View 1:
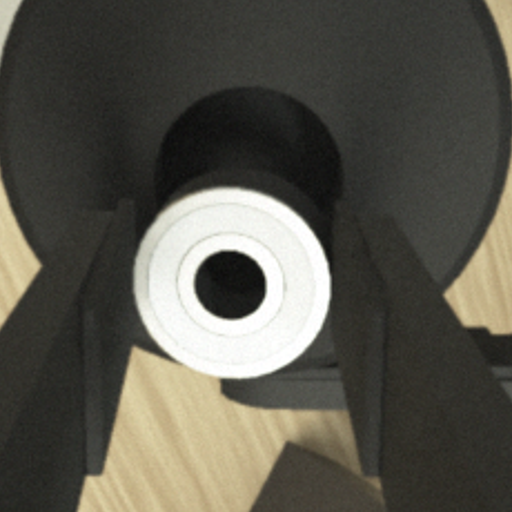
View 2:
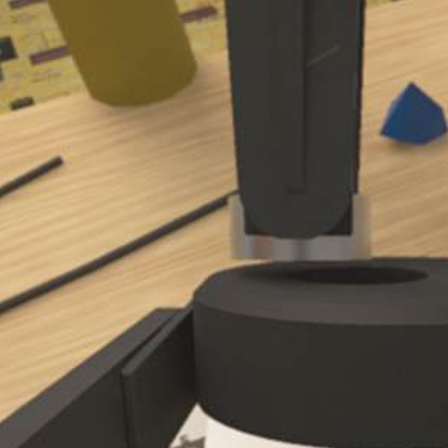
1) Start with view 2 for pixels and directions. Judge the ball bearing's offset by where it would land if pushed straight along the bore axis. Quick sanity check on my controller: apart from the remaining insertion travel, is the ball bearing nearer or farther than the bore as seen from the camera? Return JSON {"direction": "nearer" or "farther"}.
{"direction": "farther"}

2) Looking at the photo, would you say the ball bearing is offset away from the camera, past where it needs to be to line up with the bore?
Yes

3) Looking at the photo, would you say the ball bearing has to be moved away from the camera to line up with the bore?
No

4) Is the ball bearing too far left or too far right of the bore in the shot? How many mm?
Left, 10.2 mm

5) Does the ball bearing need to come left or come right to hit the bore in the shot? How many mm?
Right, 10.2 mm

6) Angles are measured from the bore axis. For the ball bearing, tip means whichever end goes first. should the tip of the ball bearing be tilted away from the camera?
yes

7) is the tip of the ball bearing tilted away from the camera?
no

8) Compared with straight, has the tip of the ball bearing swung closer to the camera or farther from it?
closer
